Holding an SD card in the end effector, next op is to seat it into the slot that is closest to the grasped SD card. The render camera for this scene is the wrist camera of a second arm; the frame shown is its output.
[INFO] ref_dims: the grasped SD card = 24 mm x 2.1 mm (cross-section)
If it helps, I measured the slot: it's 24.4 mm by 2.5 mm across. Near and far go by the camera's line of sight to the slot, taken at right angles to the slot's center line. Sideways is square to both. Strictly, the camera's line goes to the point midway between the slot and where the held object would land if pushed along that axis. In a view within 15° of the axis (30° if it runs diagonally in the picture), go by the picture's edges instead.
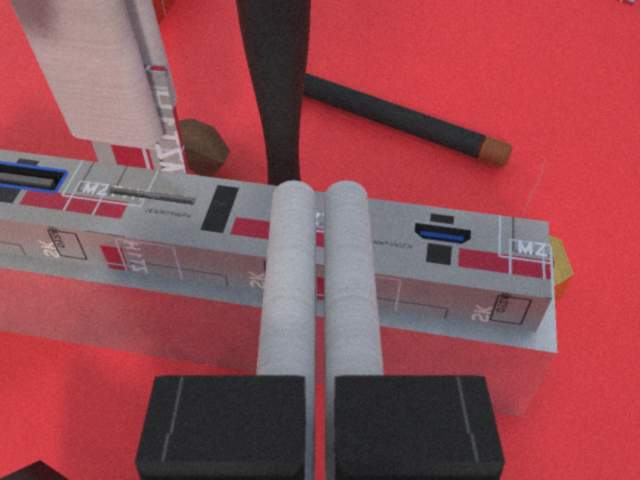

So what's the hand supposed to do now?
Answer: It's lined up and straight, so guide it straight in.
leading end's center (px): x=143, y=165
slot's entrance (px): x=151, y=194
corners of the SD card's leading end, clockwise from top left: x=102, y=157, x=188, y=168, x=186, y=174, x=98, y=162
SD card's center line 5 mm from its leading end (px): x=139, y=151
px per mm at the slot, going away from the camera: 2.6
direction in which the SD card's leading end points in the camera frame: [0.00, 0.64, 0.77]
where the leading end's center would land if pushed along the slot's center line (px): x=151, y=194
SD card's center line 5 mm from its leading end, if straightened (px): x=139, y=151
